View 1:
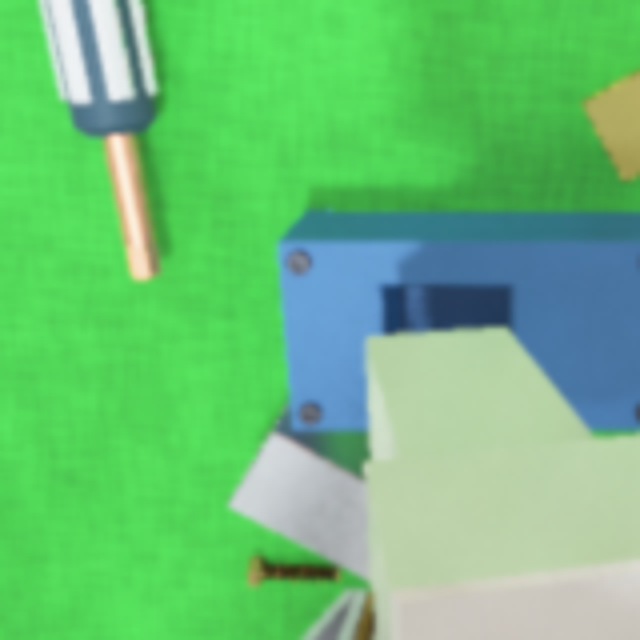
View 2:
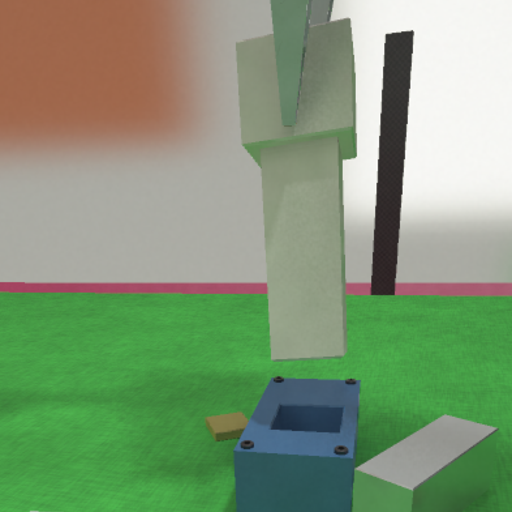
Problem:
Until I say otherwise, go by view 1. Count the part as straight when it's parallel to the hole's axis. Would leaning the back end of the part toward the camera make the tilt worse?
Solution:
Yes
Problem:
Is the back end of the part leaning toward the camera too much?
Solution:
Yes
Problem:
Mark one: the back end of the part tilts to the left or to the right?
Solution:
right
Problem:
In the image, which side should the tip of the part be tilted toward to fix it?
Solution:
Right
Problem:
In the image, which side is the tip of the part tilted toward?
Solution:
Left
